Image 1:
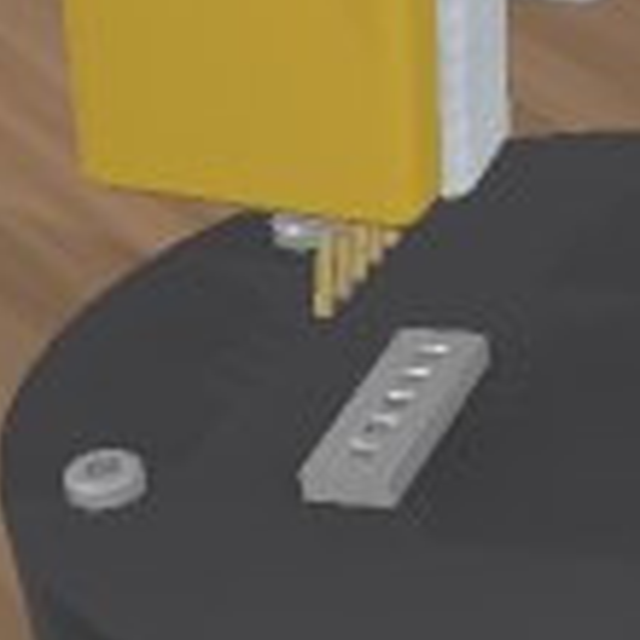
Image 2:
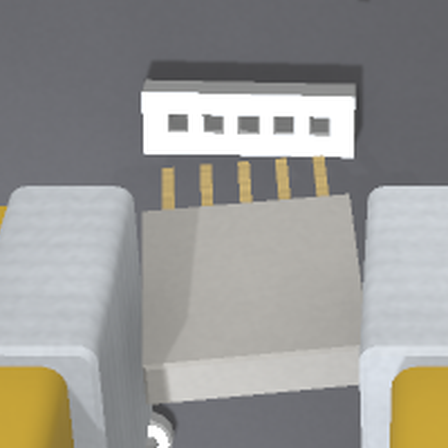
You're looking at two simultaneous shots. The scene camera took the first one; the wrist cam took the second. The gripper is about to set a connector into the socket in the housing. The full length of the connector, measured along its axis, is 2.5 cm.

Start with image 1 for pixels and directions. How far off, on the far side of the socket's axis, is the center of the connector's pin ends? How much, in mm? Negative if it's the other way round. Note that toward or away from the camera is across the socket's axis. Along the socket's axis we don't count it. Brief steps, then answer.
Image 1: tip at (357, 276), socket at (395, 400)
Image 2: tip at (243, 165), socket at (248, 125)
Let g be the gap along the axis, d the offset away from image 1's camera, and s the offset to the right in image 1
s ≈ -1.3 mm
In image 1 it looks 9.2 mm out along the axis: 0.86 g + 0.5 d = 9.2
In image 2 it looks 0.2 mm across the axis (right is positive): 0.83 d + 0.56 s = 0.2
Solving: g = 10.0 mm, d = 1.1 mm
Answer: 1.1
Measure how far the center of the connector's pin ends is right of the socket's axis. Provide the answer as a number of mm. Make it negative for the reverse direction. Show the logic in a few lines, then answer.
Tip at (357, 276), socket at (395, 400)
Gap along the axis ≈ 10.0 mm
Pushed straight in, it lands at (376, 395)
Its miss has a component of 17.9 px left
Scale that way ≈ 13.74 px/mm
Offset = 17.9 / 13.74 = 1.3 mm
Answer: -1.3
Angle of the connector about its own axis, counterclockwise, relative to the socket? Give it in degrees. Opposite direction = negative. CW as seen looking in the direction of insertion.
2
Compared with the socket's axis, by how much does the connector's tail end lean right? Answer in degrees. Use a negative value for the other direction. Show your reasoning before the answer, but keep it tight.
Tip at (357, 276)
10 mm back along its center line: (367, 146)
If it were straight, that would be at (338, 150)
The difference has a component of 30.0 px right
At about 14.42 px/mm, that's 30.0 / 14.42 = 2.1 mm
Its tail end leans asin(2.1 / 10) = 12° that way, so its tip points left
Answer: 12
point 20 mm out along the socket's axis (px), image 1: (357, 155)
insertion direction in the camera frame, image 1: [0.07, 0.81, 0.58]
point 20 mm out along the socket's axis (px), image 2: (228, 243)
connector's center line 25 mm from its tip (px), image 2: (257, 372)
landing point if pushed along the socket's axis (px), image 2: (253, 110)
